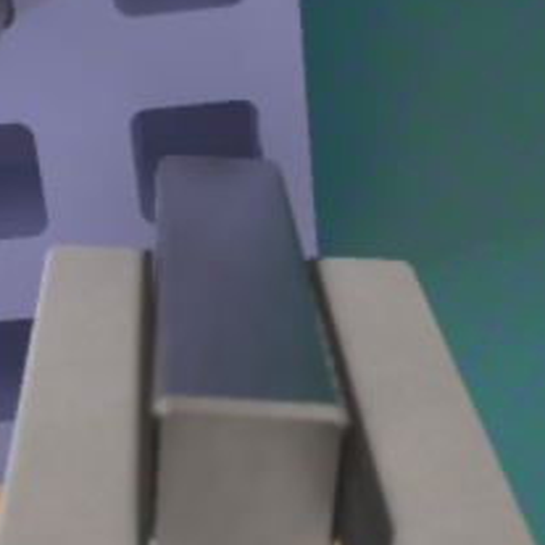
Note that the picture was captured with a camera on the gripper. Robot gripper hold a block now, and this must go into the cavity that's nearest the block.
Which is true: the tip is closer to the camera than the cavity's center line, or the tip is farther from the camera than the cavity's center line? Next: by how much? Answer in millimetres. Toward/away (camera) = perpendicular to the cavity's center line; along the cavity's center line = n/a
4.0 mm farther

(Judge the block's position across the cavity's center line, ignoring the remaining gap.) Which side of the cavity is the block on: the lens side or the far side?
the far side

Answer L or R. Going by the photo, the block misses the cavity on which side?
R
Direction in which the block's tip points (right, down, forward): [0.06, -0.28, 0.96]
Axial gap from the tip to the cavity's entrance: 7.3 mm
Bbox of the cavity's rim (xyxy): [127, 97, 268, 226]
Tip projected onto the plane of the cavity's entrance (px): (213, 188)
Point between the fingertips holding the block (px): (225, 302)
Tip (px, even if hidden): (216, 211)

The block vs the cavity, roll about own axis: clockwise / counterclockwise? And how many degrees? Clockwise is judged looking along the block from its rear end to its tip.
9° clockwise

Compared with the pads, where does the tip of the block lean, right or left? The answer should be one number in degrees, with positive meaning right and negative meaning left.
1

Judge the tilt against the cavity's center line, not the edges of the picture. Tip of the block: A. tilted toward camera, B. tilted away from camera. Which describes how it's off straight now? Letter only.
B

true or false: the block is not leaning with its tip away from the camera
false
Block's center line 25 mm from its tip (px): (226, 303)
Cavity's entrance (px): (198, 163)
